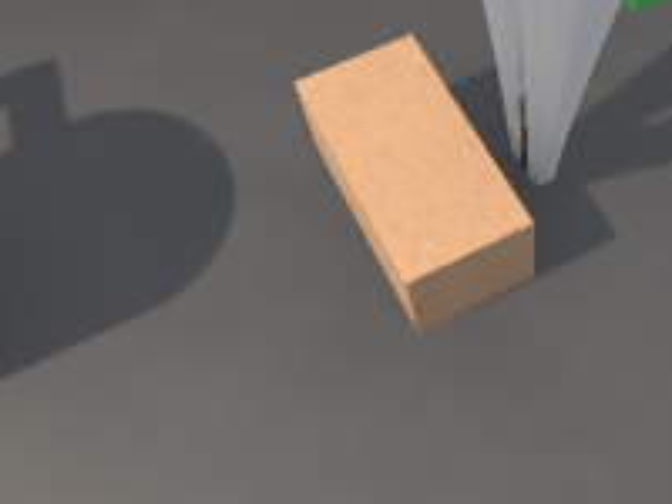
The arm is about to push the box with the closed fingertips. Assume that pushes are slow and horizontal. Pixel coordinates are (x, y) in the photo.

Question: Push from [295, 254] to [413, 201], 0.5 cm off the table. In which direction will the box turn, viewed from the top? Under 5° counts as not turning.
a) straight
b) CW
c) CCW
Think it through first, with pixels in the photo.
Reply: In the photo, it goes mostly right.
The center of mass is at [415, 180]. Projected to the push's height, it's at [418, 198].
The push's line passes through the center of mass.
Pushing right, through the center of mass, slides it with almost no turn.
Answer: a
